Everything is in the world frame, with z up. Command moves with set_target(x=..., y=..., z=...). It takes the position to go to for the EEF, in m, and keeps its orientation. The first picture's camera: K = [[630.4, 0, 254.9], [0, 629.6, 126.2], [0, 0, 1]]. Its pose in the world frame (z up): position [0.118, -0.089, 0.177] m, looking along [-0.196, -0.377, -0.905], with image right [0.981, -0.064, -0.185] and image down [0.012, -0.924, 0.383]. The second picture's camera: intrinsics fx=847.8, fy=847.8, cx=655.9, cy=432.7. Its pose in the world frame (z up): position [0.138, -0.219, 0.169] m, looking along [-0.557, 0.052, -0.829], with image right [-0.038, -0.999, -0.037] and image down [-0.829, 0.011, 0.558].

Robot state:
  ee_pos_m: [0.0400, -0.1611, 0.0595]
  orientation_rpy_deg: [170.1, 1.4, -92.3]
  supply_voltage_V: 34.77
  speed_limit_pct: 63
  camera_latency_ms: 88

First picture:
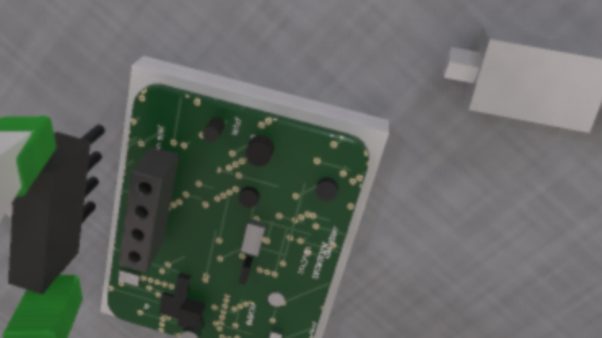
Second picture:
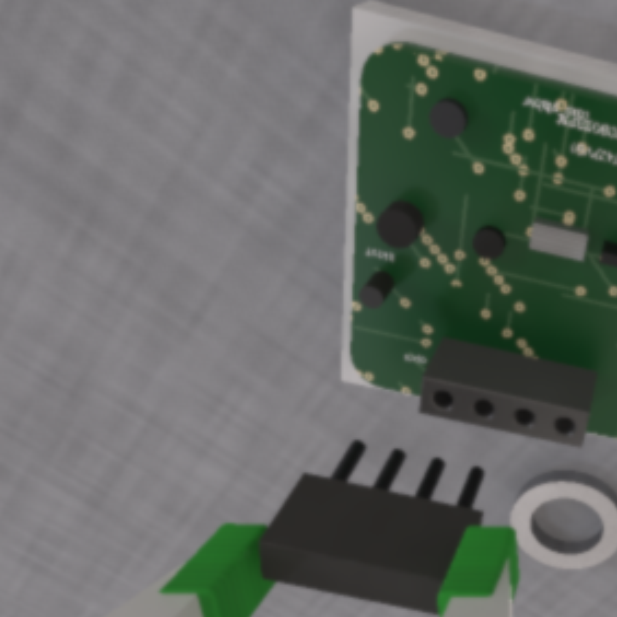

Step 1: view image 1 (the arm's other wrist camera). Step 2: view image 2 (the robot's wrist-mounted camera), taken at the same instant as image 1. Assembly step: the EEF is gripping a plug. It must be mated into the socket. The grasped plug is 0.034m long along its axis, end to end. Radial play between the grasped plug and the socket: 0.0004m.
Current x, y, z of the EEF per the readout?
[0.0400, -0.1611, 0.0595]
